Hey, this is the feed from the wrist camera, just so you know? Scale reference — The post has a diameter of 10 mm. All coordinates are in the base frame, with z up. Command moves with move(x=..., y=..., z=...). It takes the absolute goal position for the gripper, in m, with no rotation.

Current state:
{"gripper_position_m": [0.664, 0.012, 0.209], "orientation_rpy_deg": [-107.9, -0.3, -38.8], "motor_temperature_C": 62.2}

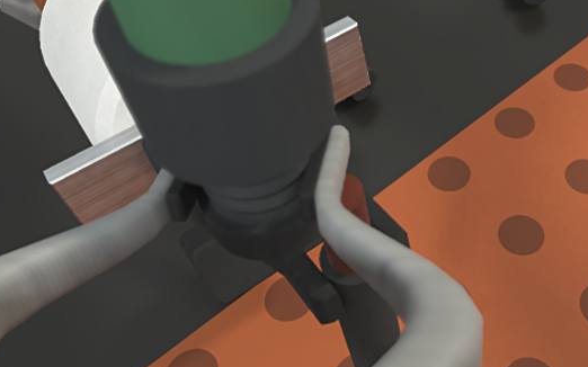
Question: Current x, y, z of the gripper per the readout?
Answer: [0.664, 0.012, 0.209]
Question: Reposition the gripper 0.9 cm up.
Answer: move(x=0.664, y=0.012, z=0.218)
